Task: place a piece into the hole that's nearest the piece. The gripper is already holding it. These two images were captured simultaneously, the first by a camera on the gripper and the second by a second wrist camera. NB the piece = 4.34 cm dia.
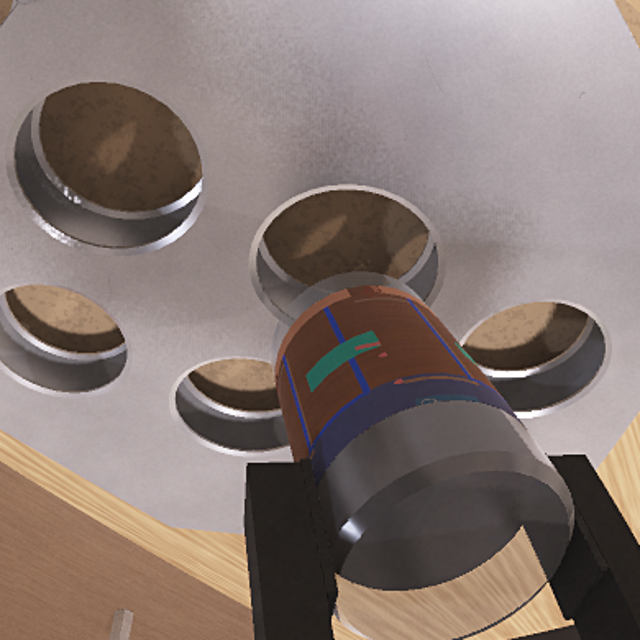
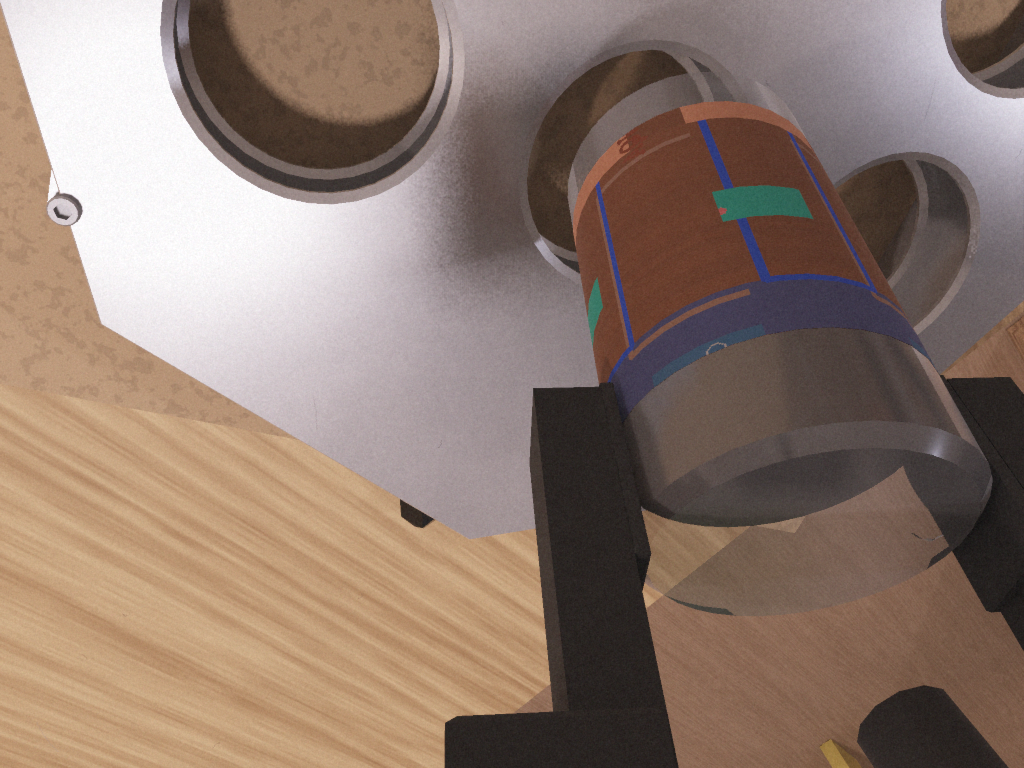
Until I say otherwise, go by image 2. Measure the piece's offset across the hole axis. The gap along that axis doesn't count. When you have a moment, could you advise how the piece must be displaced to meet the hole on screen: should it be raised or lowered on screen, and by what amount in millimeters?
Lowered, 6.2 mm

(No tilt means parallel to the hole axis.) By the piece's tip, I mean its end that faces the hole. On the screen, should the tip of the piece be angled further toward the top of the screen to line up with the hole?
No

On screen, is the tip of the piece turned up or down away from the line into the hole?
up

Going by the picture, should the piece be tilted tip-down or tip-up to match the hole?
tip-down

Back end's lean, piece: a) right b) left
b

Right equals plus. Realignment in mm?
1.9 mm
